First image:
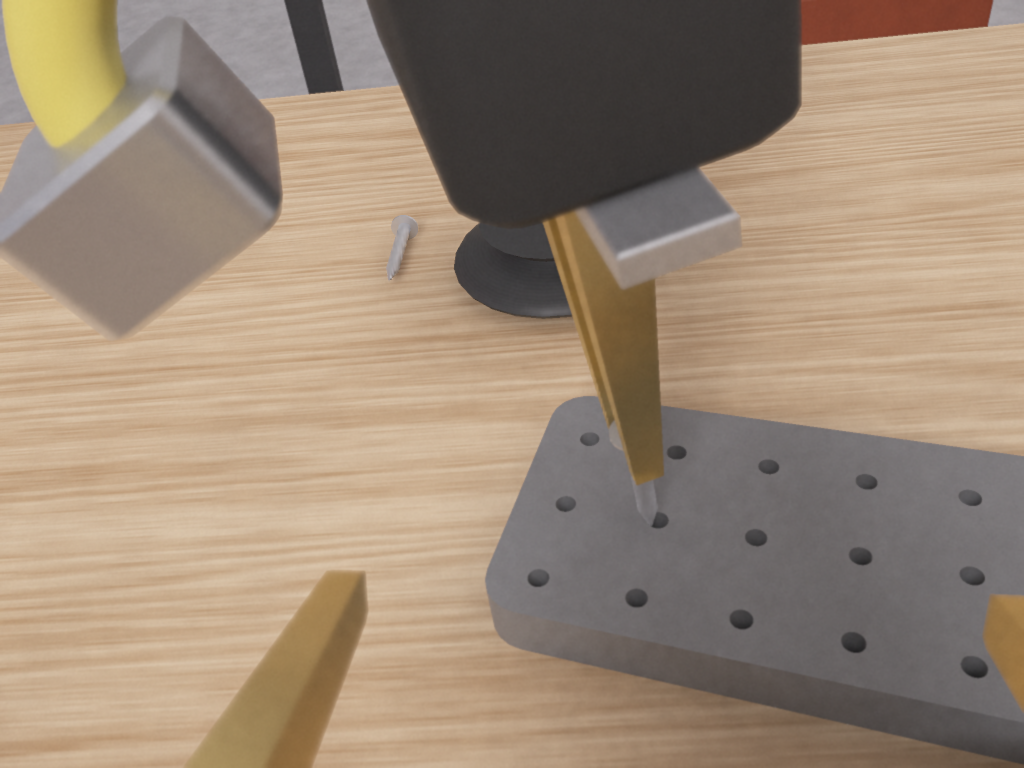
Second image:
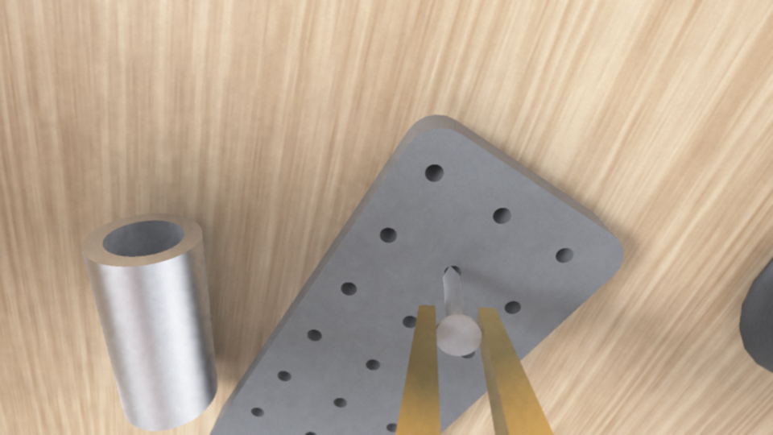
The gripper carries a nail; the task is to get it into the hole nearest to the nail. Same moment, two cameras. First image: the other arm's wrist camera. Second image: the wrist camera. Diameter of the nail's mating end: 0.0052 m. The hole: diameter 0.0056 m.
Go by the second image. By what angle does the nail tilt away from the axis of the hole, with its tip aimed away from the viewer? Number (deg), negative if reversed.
7

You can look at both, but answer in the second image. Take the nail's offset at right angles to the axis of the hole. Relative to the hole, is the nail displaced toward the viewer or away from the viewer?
Toward the viewer
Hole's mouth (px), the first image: (658, 520)
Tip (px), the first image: (651, 524)
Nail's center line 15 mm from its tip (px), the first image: (644, 490)
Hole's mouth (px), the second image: (452, 272)
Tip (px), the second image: (450, 267)
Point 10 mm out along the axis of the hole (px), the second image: (455, 291)
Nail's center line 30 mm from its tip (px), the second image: (456, 318)
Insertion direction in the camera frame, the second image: [0.05, -0.45, 0.89]
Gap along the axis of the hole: 0.02 cm
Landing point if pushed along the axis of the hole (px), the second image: (450, 266)
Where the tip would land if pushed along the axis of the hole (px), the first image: (651, 525)
